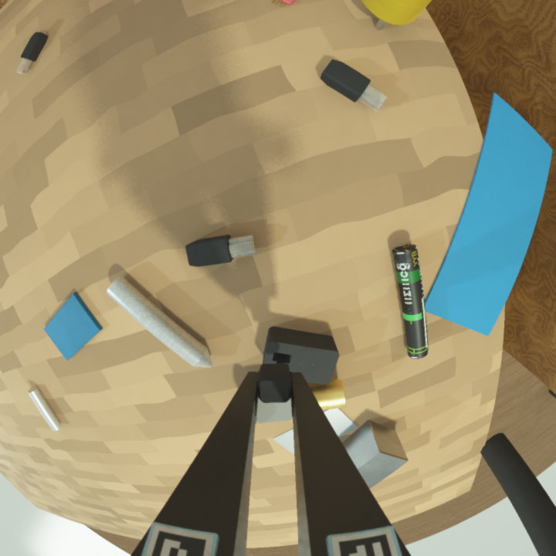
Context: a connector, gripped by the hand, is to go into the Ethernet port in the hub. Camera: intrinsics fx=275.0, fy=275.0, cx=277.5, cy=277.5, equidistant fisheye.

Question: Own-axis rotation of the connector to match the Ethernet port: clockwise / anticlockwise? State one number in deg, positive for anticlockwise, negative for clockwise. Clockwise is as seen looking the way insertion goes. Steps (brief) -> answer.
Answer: Across its tip, its midline runs from (265, 368) to (284, 367)
Matched to the Ethernet port, that would run from (266, 366) to (284, 369)
So it's rolled about 13° anticlockwise
Answer: -13

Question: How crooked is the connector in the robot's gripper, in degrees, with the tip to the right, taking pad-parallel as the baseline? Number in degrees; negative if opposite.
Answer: 0

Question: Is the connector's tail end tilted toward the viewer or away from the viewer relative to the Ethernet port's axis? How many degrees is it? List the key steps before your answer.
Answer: Tip at (275, 368)
30 mm back along its center line: (274, 383)
If it were straight, that would be at (274, 399)
The difference has a component of 14.0 px toward the viewer
At about 1.39 px/mm, that's 14.0 / 1.39 = 10.1 mm
Its tail end leans asin(10.1 / 30) = 20° that way, so its tip points away from the viewer
Answer: 20° toward

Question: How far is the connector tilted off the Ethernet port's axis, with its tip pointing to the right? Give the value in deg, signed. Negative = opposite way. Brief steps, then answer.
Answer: Tip at (275, 368)
30 mm back along its center line: (274, 383)
If it were straight, that would be at (274, 399)
The difference has a component of 0.4 px to the right
At about 1.87 px/mm, that's 0.4 / 1.87 = 0.2 mm
Its tail end leans asin(0.2 / 30) = 0° that way
Answer: 0
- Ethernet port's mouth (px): (281, 357)
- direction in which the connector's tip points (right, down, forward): [0.00, 0.05, 1.00]
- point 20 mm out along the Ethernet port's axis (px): (282, 375)
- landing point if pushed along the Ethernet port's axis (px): (275, 357)
